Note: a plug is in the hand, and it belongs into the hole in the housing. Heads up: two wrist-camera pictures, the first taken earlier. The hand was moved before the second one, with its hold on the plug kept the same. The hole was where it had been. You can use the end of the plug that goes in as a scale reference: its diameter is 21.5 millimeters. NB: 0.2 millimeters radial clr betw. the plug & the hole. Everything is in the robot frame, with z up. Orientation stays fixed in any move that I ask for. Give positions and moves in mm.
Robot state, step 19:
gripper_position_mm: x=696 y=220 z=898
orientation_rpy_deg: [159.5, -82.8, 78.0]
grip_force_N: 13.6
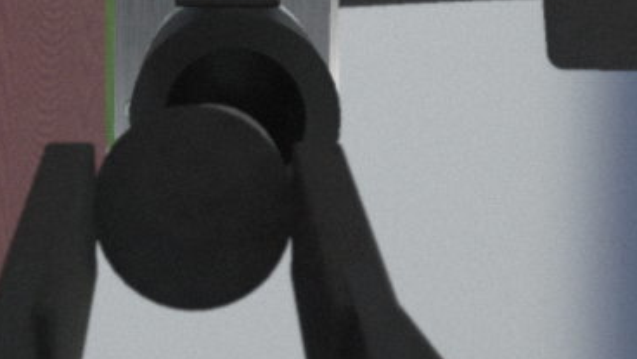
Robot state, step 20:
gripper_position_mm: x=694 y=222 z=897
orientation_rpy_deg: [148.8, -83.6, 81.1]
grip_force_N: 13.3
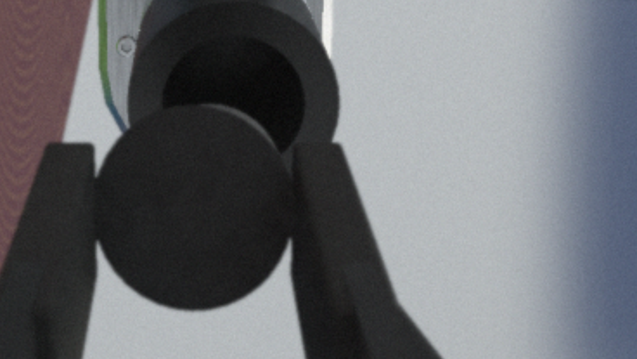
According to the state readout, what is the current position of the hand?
x=694 y=222 z=897
